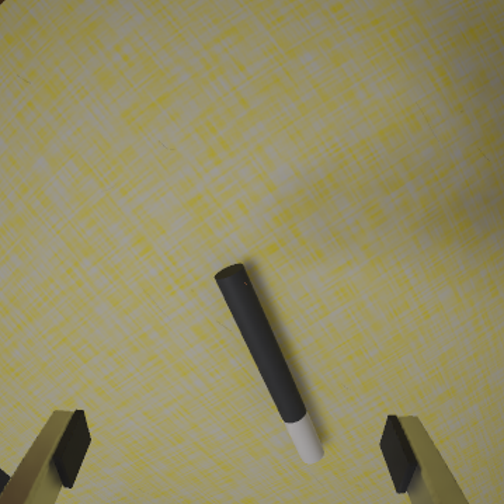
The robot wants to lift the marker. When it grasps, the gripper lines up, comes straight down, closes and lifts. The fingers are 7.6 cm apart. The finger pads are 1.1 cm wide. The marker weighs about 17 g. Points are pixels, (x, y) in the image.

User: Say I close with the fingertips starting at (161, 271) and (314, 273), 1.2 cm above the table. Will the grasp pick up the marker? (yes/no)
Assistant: no
